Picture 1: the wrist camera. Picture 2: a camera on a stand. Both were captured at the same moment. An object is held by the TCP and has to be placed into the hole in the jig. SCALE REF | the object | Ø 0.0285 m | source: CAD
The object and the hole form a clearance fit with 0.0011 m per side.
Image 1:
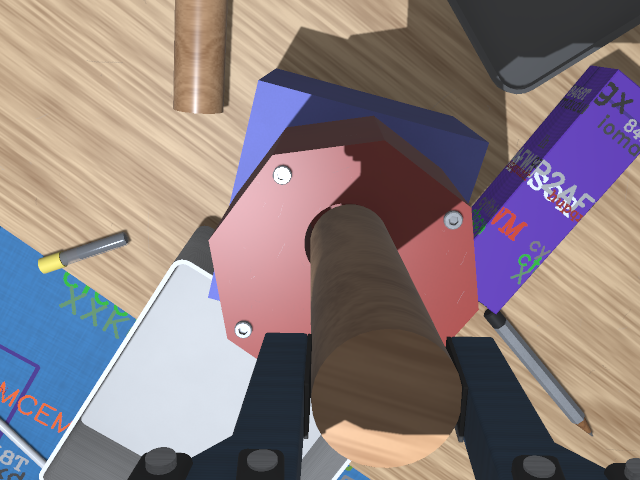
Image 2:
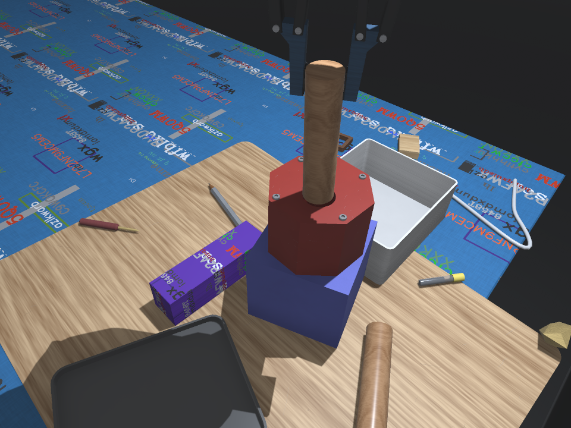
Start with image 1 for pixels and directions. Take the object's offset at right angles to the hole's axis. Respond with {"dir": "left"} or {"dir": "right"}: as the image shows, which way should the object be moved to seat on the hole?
{"dir": "left"}
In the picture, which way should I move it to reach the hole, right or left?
left
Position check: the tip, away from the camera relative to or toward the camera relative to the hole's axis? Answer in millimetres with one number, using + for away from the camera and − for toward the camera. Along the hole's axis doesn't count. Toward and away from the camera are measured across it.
-1.4
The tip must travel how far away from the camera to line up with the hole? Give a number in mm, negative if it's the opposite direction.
+1.4
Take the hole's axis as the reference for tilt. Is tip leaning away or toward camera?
away
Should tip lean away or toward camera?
toward
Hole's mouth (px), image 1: (346, 243)
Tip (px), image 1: (349, 243)
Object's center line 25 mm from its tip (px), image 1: (354, 261)
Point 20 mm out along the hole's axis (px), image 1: (347, 261)
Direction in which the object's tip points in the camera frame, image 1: [-0.02, -0.24, 0.97]
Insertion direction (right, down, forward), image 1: [0.02, -0.29, 0.96]
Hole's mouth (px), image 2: (319, 195)
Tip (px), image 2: (318, 193)
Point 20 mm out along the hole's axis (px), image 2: (321, 178)
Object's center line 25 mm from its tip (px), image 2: (319, 172)
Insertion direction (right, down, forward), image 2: [-0.03, 0.72, 0.69]
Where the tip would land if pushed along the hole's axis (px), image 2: (317, 196)
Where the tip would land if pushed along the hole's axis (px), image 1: (349, 239)
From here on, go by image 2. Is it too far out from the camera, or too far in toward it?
Too far in toward the camera, 1.5 mm.
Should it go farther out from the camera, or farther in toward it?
Farther out from the camera, 1.5 mm.
